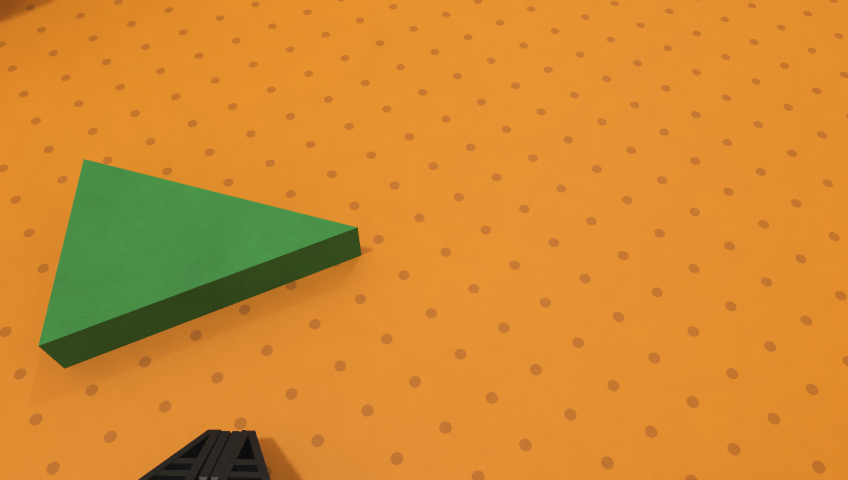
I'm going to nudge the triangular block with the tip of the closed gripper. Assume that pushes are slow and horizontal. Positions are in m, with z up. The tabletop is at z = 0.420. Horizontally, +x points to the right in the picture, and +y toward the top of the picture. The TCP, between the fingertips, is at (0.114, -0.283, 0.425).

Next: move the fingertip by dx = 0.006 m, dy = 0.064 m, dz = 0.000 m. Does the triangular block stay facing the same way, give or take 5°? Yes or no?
No
